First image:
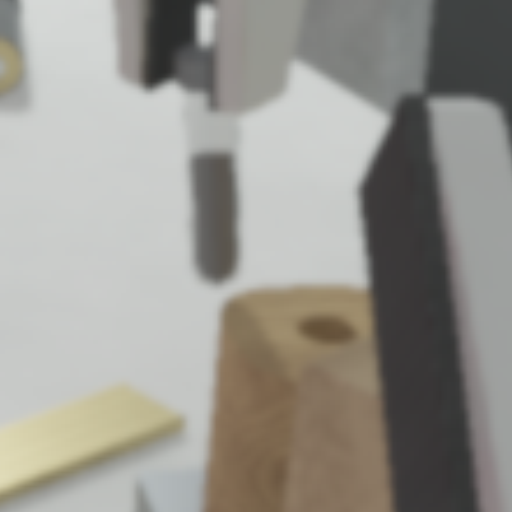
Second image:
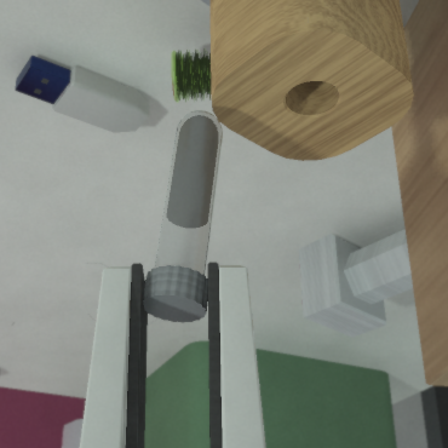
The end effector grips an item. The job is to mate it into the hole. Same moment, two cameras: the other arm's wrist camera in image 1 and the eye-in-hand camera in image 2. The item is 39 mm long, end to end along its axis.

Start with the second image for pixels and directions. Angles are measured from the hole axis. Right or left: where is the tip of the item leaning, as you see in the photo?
right
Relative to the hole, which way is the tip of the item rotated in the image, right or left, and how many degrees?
Right, 7.1 degrees
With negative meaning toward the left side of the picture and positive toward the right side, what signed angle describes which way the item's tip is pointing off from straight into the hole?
+7.1°
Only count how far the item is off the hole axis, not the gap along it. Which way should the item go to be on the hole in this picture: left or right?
right
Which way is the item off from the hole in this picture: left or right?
left
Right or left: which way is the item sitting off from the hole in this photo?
left
